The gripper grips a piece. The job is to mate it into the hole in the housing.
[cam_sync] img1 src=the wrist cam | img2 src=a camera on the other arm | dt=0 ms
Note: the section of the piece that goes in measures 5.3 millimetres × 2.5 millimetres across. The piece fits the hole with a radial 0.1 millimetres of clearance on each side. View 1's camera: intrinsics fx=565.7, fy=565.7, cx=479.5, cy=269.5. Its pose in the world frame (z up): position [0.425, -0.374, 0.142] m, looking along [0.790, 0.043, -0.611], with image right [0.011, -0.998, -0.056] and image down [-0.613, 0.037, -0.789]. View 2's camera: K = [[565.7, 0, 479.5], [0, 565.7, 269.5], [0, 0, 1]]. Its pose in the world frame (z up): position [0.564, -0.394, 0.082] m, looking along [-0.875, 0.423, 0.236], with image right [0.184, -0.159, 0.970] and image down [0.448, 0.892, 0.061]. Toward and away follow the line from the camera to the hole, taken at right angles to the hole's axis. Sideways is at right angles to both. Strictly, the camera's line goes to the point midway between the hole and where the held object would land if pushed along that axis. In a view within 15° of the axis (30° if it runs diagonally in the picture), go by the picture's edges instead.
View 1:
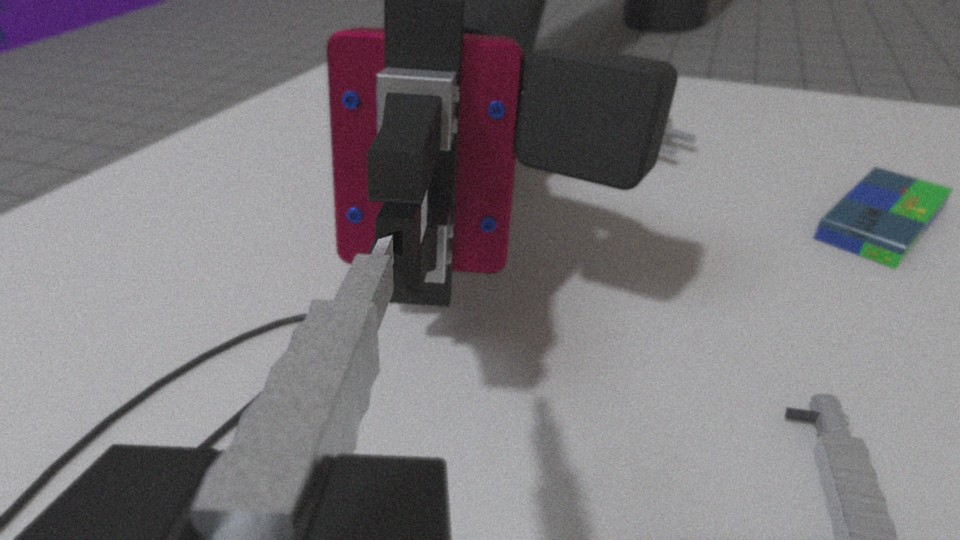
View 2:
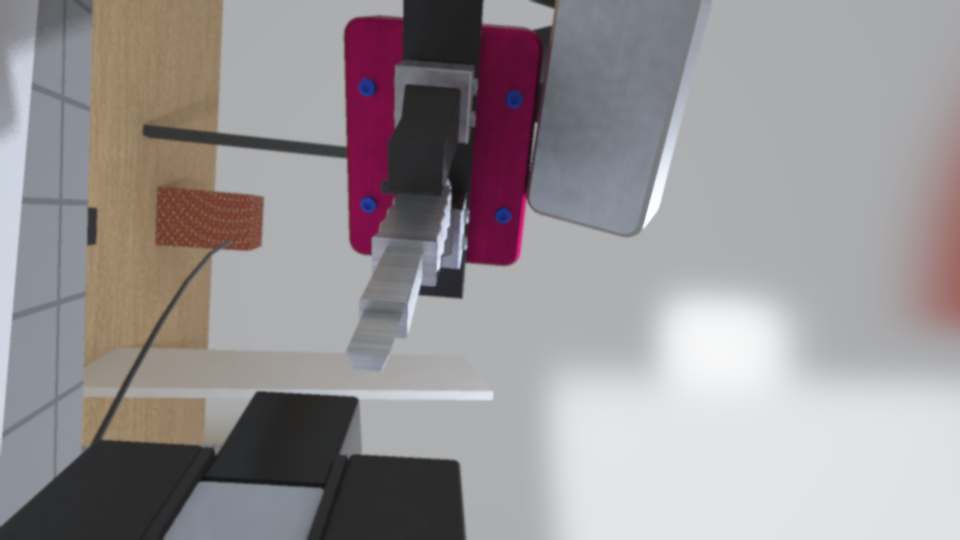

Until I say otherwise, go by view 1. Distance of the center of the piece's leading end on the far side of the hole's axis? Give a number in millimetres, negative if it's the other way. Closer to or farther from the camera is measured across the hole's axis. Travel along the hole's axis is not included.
-3.5

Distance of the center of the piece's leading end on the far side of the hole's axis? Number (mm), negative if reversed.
-3.5
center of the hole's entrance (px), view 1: [394, 243]
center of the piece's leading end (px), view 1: [386, 248]
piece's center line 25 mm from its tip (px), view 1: [354, 320]
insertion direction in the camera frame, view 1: [0.02, -0.43, 0.90]
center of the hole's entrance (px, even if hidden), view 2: [309, 423]
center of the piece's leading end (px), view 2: [367, 362]
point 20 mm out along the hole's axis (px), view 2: [354, 324]
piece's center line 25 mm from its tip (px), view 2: [400, 273]
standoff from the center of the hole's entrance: 11.1 mm
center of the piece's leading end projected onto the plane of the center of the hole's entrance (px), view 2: [345, 423]
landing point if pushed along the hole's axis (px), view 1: [395, 225]
